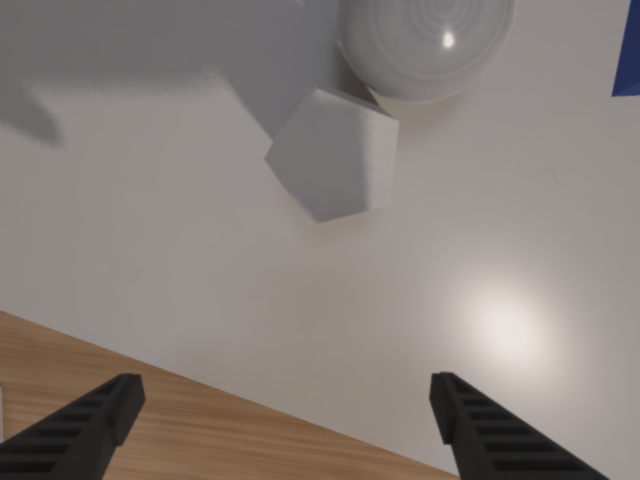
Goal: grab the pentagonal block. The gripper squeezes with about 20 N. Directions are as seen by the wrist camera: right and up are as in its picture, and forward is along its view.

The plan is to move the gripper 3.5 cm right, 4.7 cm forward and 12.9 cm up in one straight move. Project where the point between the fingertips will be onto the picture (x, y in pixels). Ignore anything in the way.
[385, 20]

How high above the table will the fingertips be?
-1.4 cm

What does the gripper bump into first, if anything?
The ball

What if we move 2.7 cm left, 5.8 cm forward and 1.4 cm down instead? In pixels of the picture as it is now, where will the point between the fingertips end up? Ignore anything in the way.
[233, 372]

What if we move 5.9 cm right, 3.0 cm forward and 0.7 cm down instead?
[458, 377]

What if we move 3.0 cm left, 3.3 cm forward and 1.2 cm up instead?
[210, 322]

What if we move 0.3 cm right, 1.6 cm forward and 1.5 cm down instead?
[300, 415]
